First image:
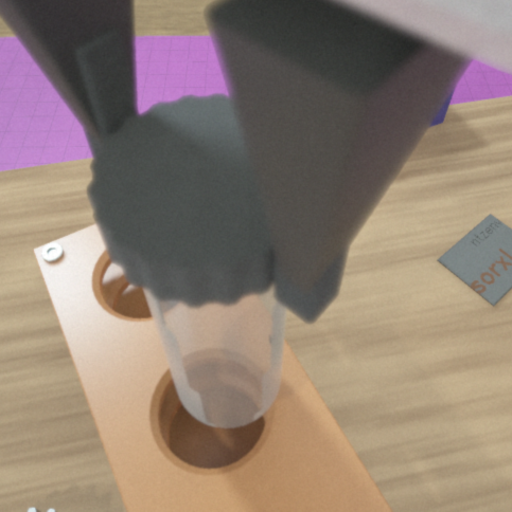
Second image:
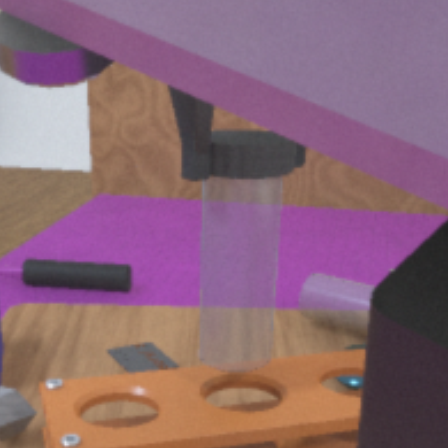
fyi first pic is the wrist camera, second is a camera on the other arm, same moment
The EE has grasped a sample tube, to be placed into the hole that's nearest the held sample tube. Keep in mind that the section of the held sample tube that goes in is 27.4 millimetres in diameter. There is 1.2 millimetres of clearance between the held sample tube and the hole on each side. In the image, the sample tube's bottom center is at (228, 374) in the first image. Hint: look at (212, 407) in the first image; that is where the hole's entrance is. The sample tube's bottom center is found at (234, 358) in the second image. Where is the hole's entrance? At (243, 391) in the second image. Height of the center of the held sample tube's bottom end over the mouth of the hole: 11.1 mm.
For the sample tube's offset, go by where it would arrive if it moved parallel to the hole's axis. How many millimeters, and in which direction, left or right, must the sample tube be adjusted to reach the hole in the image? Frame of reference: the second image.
4 mm, right
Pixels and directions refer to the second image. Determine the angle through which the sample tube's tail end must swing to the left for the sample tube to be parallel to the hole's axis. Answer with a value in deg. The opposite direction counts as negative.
0
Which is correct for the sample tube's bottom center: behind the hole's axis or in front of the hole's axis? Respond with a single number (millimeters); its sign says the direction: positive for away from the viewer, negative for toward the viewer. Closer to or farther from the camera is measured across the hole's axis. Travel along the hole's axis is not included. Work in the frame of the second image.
+5
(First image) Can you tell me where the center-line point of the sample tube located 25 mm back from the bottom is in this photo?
(223, 333)
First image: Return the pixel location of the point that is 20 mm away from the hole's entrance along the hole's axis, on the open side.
(206, 380)
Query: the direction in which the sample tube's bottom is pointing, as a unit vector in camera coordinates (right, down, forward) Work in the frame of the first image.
[0.00, 0.63, 0.78]
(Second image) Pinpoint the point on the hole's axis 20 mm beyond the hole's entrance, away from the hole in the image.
(246, 343)
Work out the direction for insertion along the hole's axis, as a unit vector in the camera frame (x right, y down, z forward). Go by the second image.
[-0.01, 0.88, 0.47]
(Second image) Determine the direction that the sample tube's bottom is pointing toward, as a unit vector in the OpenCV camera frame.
[-0.01, 0.88, 0.47]
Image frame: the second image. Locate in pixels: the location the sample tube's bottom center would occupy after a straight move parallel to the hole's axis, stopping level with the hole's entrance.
(233, 385)
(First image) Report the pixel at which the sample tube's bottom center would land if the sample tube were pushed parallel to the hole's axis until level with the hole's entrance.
(230, 389)
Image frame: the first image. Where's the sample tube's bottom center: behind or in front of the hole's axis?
Behind
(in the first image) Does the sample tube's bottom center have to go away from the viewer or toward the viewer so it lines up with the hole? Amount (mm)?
4 mm toward
